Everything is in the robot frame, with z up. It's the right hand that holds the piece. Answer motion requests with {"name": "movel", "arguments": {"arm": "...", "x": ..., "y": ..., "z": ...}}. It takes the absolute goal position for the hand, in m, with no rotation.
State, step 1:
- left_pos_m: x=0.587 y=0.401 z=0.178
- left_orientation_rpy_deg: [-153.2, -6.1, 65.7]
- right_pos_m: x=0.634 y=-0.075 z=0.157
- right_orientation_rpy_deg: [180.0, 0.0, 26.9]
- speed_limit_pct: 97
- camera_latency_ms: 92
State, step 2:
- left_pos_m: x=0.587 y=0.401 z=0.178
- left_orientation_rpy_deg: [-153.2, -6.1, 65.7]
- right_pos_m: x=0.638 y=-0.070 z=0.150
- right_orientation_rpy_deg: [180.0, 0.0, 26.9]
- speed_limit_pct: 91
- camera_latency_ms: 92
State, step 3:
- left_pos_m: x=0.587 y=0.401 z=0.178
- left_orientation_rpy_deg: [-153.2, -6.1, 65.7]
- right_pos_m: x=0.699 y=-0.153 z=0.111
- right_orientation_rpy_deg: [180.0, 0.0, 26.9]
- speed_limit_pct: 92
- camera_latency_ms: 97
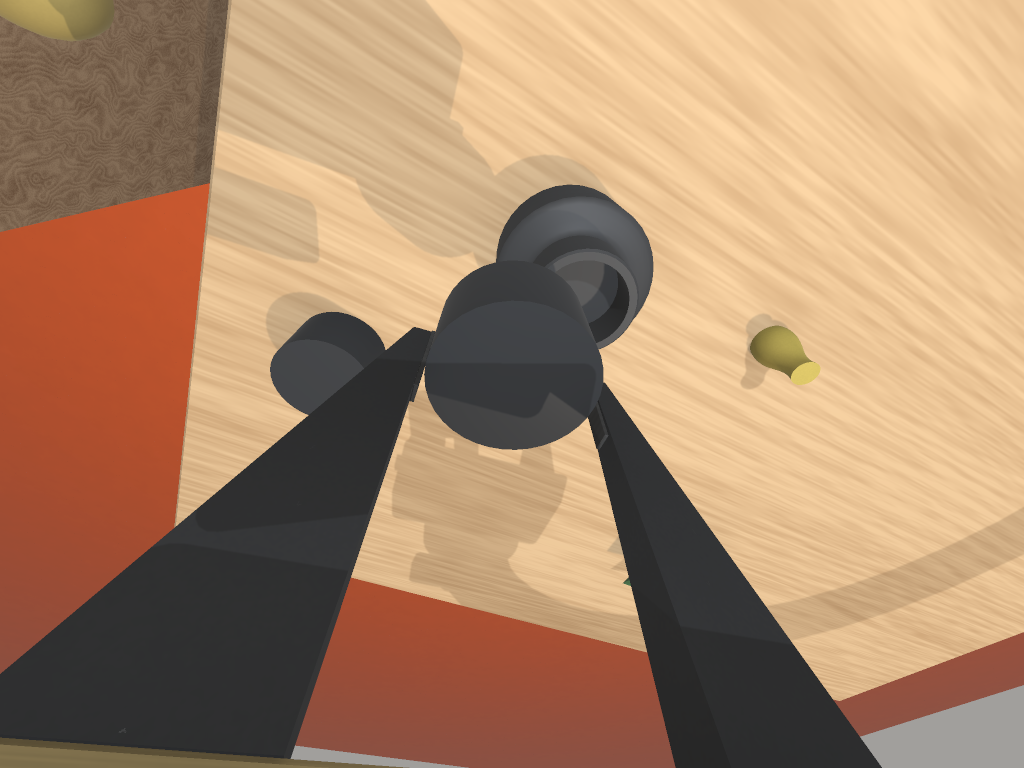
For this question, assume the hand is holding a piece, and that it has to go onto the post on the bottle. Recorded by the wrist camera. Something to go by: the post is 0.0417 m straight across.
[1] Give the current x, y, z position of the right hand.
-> x=0.699 y=-0.153 z=0.111

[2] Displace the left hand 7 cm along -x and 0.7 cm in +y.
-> {"name": "movel", "arguments": {"arm": "left", "x": 0.517, "y": 0.408, "z": 0.178}}
